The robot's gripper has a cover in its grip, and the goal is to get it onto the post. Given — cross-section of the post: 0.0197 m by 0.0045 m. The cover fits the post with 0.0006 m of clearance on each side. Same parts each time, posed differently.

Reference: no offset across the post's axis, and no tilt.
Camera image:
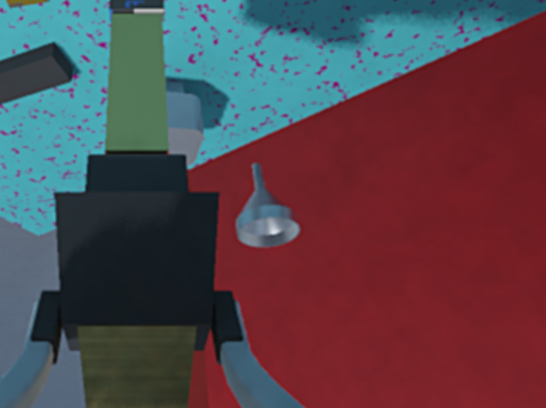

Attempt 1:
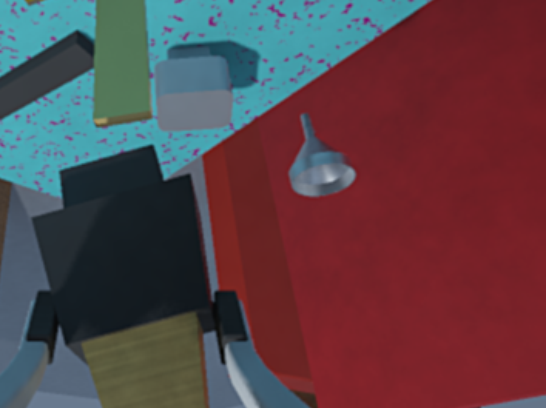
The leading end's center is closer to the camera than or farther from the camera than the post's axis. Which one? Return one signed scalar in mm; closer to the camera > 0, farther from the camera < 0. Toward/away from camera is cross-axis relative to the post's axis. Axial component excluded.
4.4
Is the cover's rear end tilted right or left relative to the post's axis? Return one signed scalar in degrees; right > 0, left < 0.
9
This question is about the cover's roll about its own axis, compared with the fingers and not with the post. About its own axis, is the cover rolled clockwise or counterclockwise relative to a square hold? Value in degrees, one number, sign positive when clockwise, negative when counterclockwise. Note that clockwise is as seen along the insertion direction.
-12
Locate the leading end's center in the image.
[111, 168]
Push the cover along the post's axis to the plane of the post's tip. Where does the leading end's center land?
[111, 113]

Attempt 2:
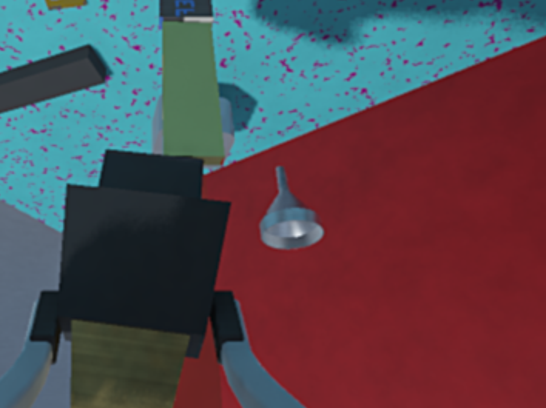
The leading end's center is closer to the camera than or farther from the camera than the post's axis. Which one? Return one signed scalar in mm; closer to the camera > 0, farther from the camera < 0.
8.7
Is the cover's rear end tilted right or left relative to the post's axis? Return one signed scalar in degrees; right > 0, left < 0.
-6
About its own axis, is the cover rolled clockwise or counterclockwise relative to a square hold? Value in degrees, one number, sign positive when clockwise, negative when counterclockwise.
0
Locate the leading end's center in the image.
[153, 166]
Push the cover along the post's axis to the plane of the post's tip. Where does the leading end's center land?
[153, 147]

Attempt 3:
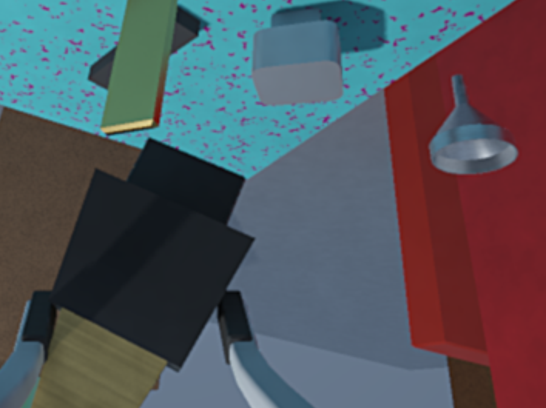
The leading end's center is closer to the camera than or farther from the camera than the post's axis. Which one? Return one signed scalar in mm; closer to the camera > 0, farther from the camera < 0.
10.7
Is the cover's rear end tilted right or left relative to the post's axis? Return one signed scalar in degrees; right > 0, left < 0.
-17
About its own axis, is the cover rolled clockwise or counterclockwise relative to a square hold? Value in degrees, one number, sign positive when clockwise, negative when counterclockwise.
-2
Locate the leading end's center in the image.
[194, 165]
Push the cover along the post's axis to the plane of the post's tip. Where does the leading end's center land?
[199, 123]

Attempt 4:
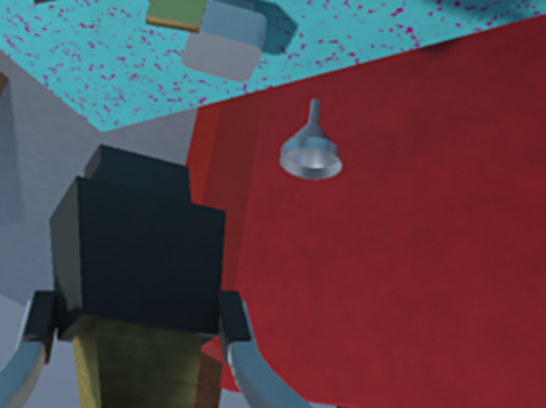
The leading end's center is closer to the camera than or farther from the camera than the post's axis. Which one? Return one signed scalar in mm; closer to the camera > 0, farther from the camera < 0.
-3.5
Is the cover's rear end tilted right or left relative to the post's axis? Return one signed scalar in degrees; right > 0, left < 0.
13
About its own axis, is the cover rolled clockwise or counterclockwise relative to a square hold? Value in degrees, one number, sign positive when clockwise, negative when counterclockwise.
23
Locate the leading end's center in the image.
[136, 167]
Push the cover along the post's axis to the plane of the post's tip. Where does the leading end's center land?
[174, 34]

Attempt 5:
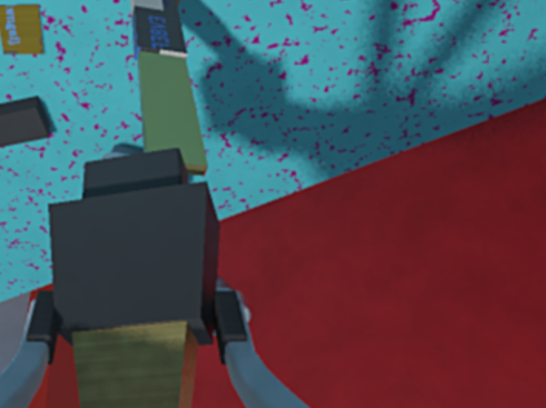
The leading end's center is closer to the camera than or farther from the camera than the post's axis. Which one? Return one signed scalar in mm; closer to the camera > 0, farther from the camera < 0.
6.5
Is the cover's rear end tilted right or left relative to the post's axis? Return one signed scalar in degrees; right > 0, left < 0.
-3
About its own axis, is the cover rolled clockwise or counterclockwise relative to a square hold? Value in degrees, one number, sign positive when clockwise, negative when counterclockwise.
-15
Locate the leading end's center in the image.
[136, 167]
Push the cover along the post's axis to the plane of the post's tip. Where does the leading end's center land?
[136, 158]

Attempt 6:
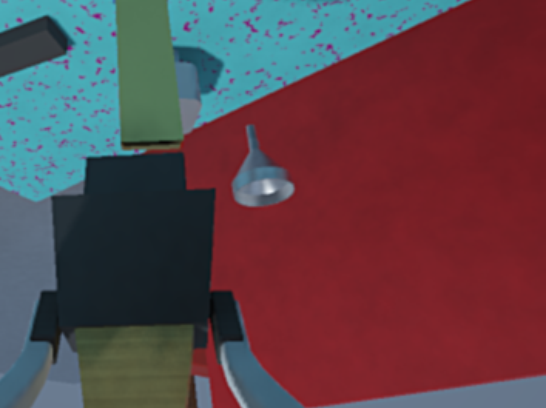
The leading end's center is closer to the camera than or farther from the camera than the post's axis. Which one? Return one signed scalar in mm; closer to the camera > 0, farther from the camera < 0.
0.7
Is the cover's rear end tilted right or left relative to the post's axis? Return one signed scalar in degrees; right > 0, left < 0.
-3
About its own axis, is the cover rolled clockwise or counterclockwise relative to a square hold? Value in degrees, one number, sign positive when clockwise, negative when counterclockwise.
-5
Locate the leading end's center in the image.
[136, 167]
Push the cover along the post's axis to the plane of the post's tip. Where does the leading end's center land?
[135, 147]

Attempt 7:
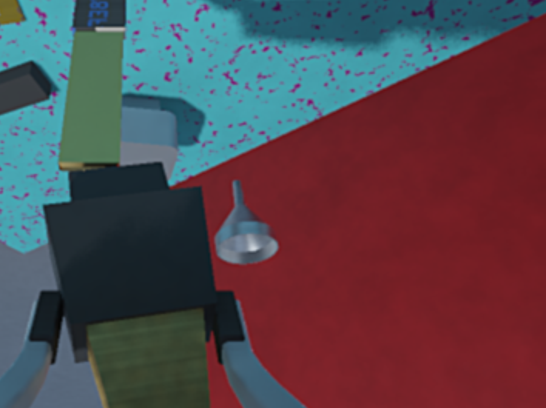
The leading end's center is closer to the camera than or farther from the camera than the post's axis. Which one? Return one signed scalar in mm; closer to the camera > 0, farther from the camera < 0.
1.2
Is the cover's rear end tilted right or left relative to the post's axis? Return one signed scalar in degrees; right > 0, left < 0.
9
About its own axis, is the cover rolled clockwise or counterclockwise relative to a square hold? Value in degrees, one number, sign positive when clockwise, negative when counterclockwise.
1
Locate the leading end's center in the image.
[115, 181]
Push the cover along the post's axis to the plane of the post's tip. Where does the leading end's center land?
[116, 168]
